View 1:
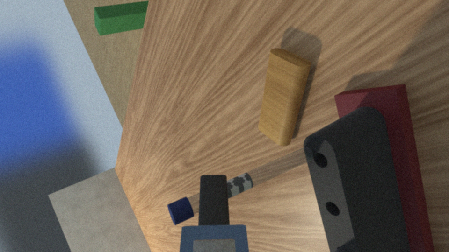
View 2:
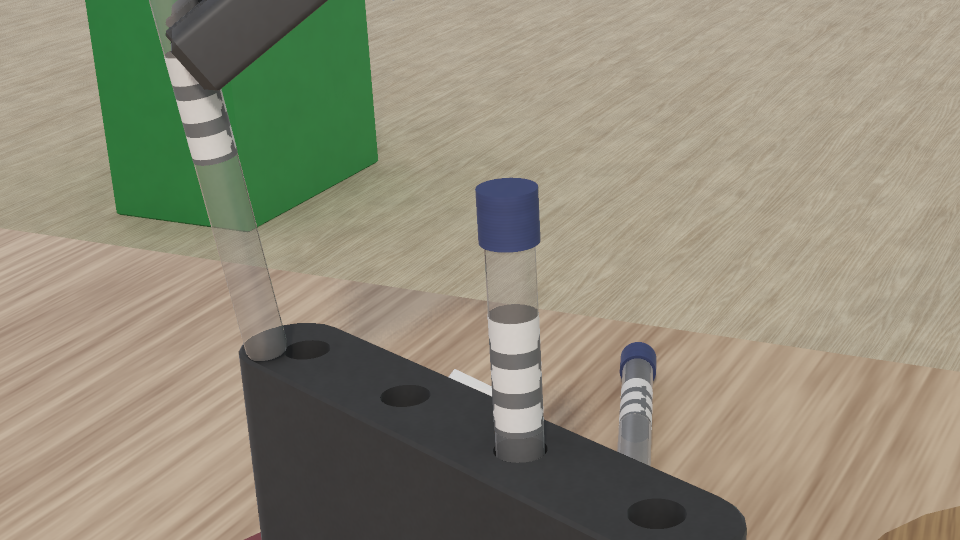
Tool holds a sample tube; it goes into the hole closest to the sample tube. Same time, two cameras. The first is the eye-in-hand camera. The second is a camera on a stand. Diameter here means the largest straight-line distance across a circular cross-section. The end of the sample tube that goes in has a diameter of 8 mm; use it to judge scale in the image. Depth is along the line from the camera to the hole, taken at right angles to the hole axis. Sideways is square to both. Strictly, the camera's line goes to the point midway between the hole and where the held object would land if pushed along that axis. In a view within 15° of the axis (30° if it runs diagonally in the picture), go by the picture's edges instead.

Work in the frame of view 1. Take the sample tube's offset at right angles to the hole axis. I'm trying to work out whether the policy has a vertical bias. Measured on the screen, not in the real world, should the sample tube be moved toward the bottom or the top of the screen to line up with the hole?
Bottom

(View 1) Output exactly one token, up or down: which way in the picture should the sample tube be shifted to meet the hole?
down

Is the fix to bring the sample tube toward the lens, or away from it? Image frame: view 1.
Toward the lens, 3.8 mm.

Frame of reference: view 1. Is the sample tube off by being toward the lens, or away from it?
Away from the lens, 3.8 mm.

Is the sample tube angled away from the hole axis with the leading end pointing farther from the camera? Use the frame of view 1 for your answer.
no

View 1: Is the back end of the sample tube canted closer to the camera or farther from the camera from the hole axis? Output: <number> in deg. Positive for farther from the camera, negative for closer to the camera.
5
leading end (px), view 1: [308, 153]
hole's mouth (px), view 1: [320, 160]
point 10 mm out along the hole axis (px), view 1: [308, 167]
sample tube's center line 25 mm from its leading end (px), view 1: [272, 169]
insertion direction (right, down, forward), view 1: [0.80, -0.34, 0.49]
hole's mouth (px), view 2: [307, 349]
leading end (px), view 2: [267, 351]
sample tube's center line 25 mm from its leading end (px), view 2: [235, 232]
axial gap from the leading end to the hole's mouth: 0.6 mm
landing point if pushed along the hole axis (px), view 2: [268, 354]
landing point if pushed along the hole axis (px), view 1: [309, 152]
